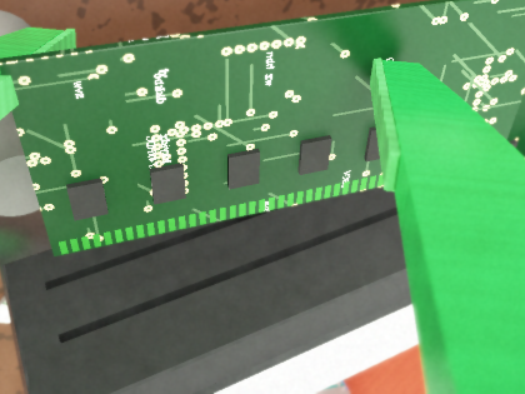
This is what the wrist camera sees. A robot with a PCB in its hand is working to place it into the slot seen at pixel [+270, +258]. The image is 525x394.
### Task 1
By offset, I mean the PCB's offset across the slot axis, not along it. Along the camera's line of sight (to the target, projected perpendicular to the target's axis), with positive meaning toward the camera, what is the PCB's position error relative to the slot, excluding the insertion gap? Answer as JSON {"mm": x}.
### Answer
{"mm": 3}

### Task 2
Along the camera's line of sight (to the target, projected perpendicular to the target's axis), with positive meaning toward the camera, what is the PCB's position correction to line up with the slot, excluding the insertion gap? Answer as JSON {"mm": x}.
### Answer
{"mm": -3}

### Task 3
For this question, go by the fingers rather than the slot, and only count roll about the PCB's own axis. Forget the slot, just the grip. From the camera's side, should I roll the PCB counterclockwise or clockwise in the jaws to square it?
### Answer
clockwise

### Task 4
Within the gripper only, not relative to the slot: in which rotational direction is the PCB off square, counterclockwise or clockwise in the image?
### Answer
Counterclockwise

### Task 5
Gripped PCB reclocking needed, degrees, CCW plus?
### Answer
-23°

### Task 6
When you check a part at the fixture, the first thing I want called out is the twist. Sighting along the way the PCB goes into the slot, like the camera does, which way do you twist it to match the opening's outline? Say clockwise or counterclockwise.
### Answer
counterclockwise

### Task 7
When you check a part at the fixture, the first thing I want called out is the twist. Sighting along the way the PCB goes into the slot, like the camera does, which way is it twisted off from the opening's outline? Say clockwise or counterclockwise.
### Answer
clockwise

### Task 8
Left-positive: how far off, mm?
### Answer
-5 mm

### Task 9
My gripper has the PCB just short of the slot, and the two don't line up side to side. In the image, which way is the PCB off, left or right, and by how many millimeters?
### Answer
Right, 5 mm
